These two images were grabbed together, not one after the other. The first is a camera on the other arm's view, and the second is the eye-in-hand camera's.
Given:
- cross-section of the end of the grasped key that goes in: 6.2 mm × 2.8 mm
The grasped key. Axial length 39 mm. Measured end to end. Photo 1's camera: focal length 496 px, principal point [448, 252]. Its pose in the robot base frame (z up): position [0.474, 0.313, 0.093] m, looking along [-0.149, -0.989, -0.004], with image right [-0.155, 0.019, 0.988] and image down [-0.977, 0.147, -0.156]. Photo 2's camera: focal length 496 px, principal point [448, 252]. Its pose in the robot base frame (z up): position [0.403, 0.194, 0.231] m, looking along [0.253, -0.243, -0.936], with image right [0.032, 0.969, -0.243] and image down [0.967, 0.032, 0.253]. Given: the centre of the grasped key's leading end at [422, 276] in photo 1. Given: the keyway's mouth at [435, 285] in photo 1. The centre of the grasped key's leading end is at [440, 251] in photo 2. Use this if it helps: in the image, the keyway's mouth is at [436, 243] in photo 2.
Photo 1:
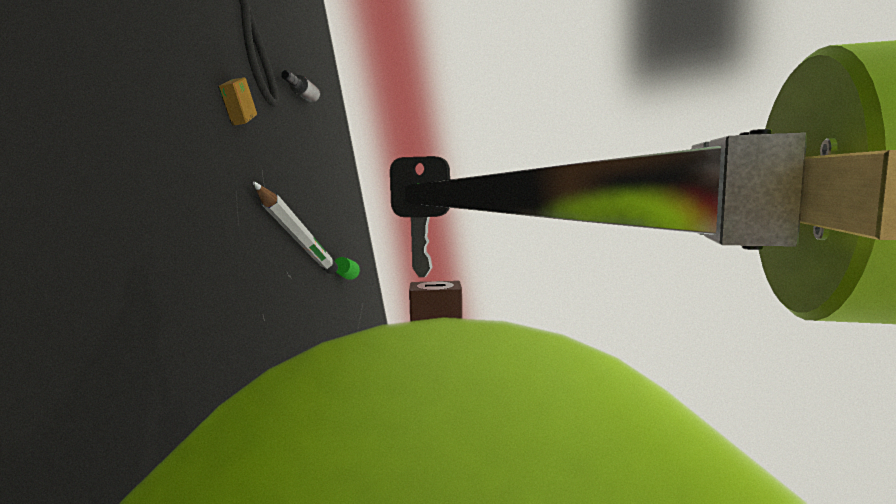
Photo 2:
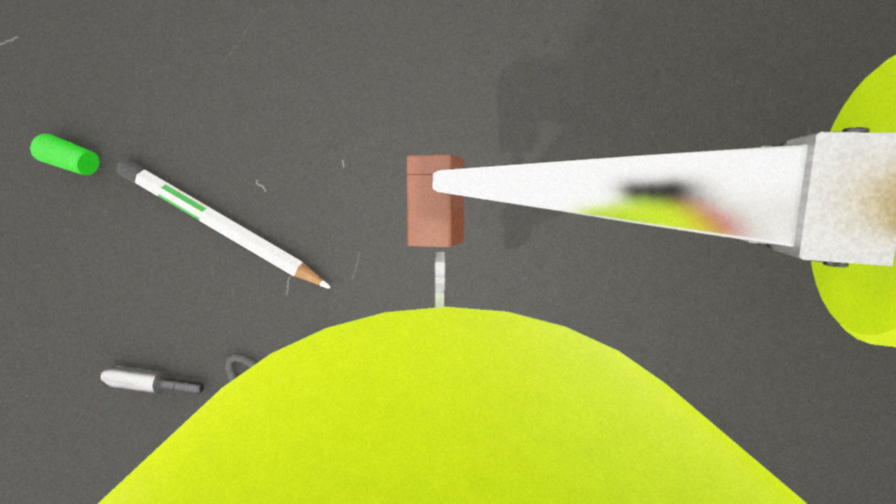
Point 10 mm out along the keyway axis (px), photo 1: [434, 255]
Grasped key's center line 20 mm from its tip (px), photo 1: [421, 216]
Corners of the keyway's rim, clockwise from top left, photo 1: [425, 284], [445, 284], [445, 286], [424, 286]
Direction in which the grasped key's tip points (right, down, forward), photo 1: [0.02, 0.99, 0.14]
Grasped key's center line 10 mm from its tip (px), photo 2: [439, 282]
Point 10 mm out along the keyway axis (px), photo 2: [436, 275]
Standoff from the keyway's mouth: 3.0 mm
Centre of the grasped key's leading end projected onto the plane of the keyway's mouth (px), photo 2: [440, 242]
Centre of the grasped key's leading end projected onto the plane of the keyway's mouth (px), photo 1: [423, 285]

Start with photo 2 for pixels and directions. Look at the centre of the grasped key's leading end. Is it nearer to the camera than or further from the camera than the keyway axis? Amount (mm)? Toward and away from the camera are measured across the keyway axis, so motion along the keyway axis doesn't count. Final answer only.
3.9 mm further

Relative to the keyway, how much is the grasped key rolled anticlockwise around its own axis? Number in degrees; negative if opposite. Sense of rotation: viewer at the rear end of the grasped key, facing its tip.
-17
